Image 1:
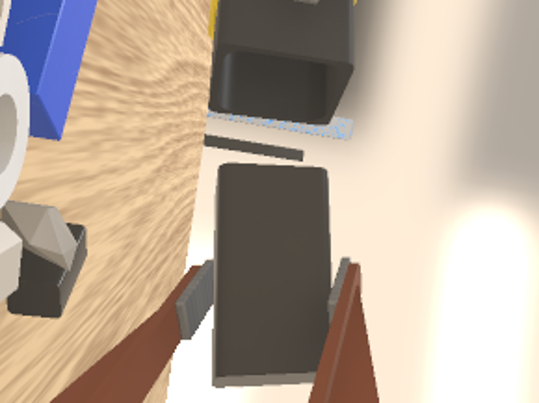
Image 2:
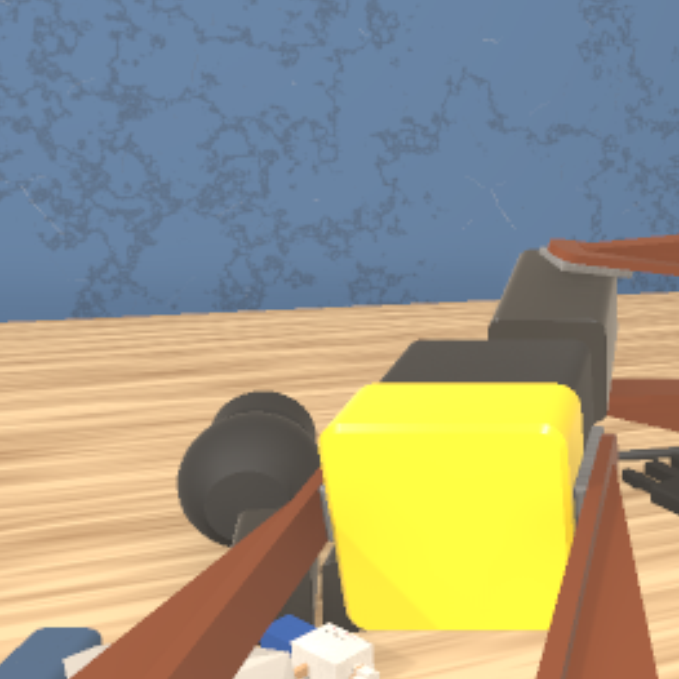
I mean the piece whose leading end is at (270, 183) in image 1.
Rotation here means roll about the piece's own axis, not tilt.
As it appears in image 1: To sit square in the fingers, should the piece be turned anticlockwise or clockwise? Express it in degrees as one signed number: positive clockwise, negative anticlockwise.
-19.9
